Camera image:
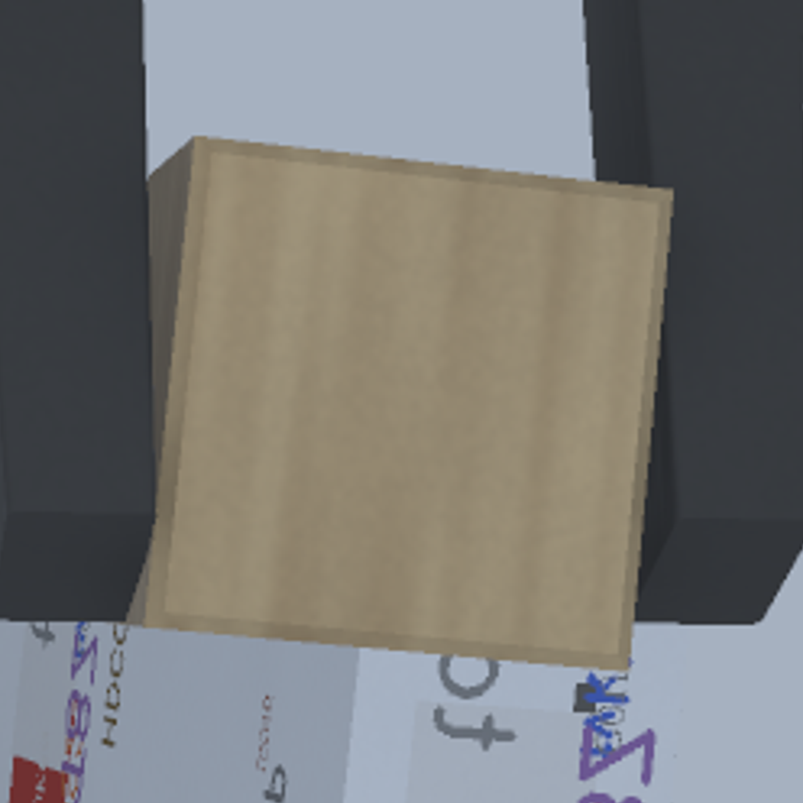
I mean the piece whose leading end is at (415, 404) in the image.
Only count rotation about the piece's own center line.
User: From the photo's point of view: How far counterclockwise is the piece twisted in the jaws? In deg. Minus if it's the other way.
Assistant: -5
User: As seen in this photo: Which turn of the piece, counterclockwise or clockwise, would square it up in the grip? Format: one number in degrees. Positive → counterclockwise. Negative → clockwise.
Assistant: 5
